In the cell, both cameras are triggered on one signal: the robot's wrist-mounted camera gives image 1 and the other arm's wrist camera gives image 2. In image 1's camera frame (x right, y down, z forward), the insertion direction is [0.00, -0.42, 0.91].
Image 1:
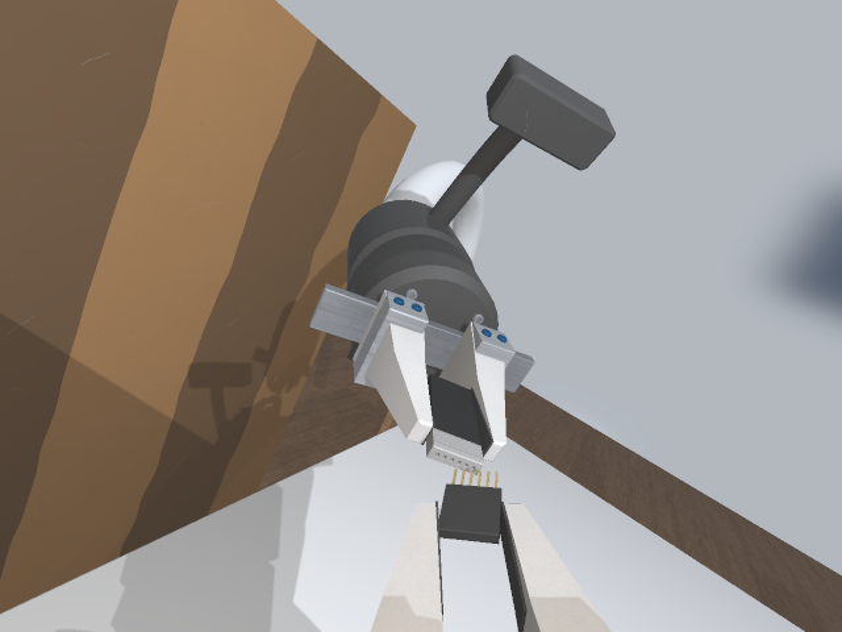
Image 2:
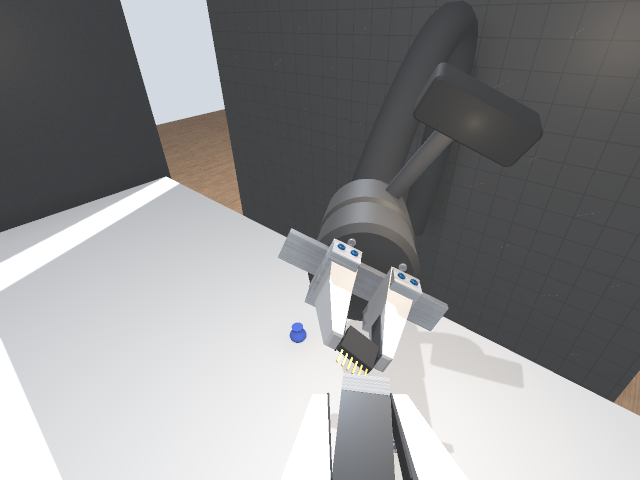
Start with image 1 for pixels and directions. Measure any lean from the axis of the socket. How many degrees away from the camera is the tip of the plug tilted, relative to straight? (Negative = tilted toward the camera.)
2.4°
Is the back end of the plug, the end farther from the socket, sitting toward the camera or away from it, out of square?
Toward the camera
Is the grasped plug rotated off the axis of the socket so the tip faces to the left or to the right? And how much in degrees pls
right, 11.6°
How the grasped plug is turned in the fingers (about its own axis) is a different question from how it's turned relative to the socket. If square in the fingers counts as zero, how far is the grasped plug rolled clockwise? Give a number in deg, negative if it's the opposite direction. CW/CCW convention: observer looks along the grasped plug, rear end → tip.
-6.2
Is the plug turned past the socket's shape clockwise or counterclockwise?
counterclockwise
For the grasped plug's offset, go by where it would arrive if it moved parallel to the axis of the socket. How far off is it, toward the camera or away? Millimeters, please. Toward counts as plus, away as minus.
-2.8 mm
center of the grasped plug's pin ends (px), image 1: (476, 471)
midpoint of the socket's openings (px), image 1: (455, 461)
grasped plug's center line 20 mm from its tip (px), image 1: (469, 523)
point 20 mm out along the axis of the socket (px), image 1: (460, 513)
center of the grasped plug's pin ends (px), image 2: (349, 371)
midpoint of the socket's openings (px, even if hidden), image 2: (365, 379)
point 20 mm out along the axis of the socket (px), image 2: (366, 345)
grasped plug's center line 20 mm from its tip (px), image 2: (360, 343)
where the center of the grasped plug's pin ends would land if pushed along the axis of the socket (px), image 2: (349, 375)
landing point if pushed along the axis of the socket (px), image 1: (475, 466)
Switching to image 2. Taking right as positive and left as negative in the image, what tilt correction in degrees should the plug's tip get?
10.9°
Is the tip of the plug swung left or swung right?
It's swung left.
